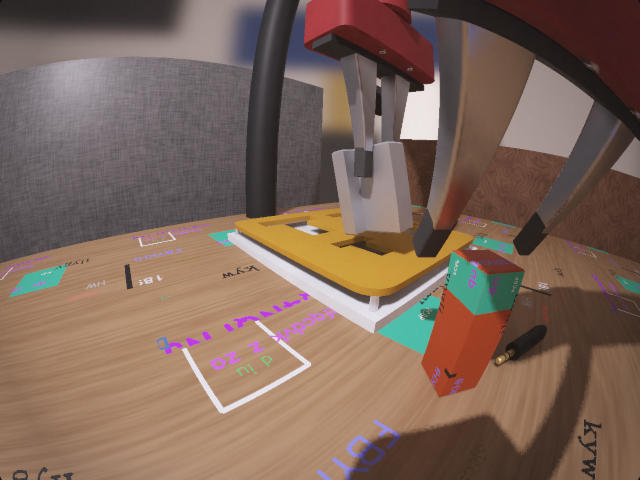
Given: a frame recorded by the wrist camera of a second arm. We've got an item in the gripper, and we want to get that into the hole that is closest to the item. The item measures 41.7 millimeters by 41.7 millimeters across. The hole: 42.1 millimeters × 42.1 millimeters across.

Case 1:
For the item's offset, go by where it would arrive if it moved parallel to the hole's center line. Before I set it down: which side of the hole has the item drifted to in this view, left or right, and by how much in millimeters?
Right, 11.2 millimeters

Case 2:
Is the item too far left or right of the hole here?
right

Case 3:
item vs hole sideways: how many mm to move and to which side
11.2 mm, left

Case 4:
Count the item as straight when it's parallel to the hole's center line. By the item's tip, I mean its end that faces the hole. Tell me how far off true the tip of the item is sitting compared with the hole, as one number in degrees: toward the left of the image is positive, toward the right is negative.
-12°
